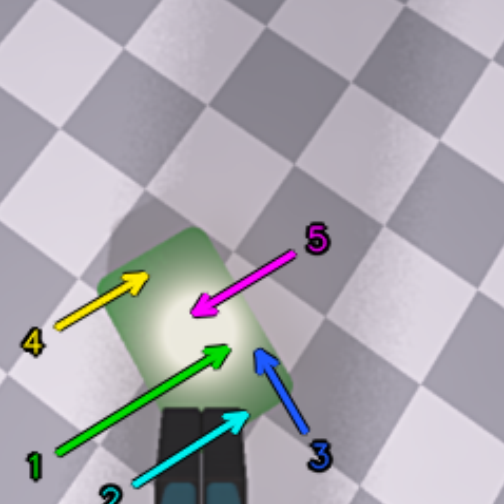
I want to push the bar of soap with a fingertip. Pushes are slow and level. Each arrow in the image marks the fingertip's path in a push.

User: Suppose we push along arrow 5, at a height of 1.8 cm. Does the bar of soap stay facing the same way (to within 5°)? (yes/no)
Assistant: no
